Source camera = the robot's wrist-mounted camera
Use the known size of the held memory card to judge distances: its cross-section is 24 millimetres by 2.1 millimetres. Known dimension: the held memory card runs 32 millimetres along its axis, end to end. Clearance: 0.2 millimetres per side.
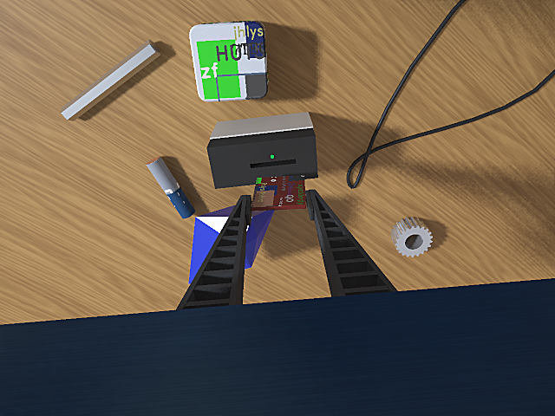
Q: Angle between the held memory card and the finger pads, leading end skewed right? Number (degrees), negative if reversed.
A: 4
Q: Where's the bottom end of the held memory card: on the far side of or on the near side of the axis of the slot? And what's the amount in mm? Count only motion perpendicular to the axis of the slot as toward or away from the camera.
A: far side, 3.6 mm
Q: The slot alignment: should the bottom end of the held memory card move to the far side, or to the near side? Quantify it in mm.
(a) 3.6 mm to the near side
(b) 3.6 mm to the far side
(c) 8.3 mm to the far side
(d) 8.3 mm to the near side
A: a
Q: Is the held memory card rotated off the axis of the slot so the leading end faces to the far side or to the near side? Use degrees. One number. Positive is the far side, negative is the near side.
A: 0
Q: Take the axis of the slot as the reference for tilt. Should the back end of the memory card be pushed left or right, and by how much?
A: Right, 3°
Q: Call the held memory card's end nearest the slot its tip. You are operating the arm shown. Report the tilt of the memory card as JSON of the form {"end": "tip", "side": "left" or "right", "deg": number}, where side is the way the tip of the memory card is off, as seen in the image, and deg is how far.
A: {"end": "tip", "side": "right", "deg": 3}
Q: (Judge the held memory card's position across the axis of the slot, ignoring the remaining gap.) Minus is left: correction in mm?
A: -3.7 mm
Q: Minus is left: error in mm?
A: 3.7 mm
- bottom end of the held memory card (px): x=280, y=178
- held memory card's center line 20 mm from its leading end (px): x=279, y=195
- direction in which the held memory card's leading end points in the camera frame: [0.03, -0.47, 0.88]
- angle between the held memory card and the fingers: 4°
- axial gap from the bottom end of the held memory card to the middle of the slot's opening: 11.3 mm
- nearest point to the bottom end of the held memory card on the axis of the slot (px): x=273, y=171
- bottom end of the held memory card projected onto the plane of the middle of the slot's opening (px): x=280, y=169
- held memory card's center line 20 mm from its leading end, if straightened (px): x=281, y=195
